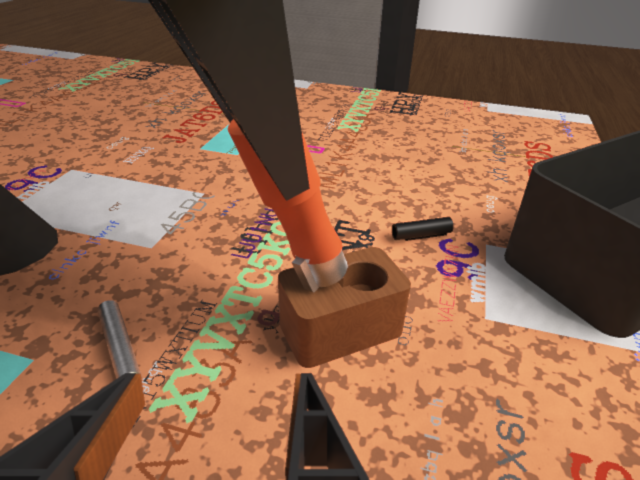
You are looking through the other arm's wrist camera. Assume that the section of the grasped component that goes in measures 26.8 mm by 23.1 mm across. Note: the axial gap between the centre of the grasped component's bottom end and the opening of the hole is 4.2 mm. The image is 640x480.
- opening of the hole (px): [365, 275]
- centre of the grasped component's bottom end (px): [326, 271]
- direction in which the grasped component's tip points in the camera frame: [0.30, 0.75, 0.59]
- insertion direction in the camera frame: [-0.03, 0.81, 0.59]
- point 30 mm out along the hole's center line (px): [369, 229]
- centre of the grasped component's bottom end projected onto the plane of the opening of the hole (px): [326, 278]
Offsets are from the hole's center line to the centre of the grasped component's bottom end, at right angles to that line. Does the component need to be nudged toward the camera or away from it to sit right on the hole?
Away from it
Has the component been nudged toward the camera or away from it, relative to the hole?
Toward it
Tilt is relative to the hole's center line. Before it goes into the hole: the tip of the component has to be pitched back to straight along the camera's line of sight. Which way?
Toward the lens
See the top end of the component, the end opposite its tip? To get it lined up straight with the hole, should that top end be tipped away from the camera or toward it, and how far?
Away from the camera, 4 degrees.
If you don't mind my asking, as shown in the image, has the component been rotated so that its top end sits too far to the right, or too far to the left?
Its top end sits 19° too far to the left.
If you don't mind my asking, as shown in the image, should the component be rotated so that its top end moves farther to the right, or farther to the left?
Its top end should move 19° farther to the right.
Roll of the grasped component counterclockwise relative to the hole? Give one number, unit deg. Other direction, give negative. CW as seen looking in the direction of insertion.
27
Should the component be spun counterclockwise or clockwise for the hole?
Clockwise
